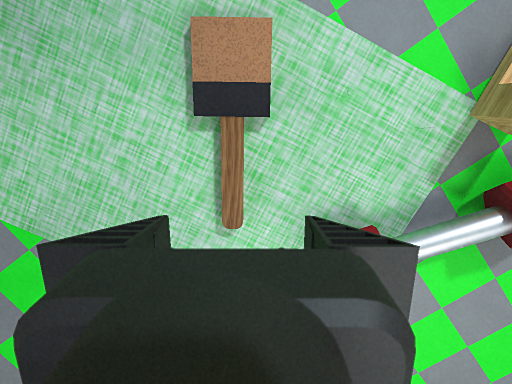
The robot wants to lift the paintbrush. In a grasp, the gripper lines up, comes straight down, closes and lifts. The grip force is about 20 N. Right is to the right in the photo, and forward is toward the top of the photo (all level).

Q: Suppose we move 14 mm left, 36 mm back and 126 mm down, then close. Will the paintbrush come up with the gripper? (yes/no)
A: yes
